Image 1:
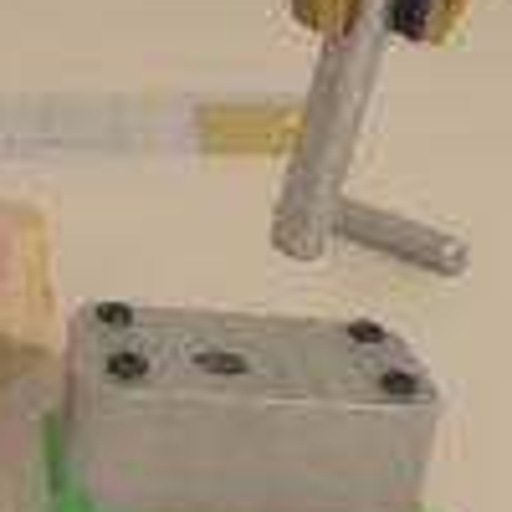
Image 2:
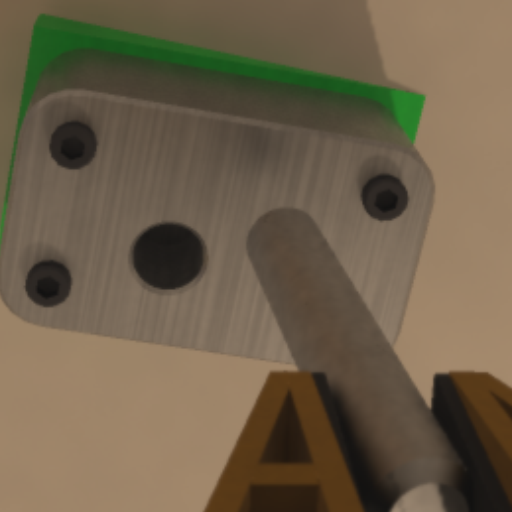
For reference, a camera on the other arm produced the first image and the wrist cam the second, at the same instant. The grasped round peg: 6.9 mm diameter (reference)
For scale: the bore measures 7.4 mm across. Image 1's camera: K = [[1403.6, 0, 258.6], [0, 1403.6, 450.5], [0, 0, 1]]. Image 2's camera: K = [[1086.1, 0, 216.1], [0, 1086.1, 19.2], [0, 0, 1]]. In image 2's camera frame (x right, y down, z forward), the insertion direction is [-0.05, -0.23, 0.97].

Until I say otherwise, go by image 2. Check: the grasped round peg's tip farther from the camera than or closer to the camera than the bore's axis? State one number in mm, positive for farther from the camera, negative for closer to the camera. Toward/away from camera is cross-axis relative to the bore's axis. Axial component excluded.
-5.7
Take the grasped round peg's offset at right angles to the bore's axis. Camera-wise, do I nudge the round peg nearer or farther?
farther
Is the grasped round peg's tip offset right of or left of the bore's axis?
right
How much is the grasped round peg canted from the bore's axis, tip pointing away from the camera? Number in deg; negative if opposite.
-1
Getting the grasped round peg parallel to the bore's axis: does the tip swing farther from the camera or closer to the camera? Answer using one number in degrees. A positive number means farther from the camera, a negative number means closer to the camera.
1
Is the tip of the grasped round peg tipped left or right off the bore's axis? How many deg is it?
left, 6°
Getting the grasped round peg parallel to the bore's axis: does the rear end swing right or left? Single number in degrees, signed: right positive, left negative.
-6
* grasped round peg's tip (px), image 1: (293, 252)
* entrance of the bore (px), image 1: (221, 360)
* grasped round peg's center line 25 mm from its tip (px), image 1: (352, 44)
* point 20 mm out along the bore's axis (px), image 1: (246, 194)
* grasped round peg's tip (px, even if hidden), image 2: (280, 237)
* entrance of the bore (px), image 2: (168, 258)
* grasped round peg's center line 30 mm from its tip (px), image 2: (384, 435)
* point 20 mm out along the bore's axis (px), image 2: (170, 364)
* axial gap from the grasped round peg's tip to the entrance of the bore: 10.8 mm
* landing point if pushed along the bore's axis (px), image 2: (269, 192)
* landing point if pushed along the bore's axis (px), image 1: (279, 335)
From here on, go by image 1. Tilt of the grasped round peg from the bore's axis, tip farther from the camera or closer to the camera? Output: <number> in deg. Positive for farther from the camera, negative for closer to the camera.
-2
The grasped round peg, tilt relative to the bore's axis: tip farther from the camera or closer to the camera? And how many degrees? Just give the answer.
closer, 2°
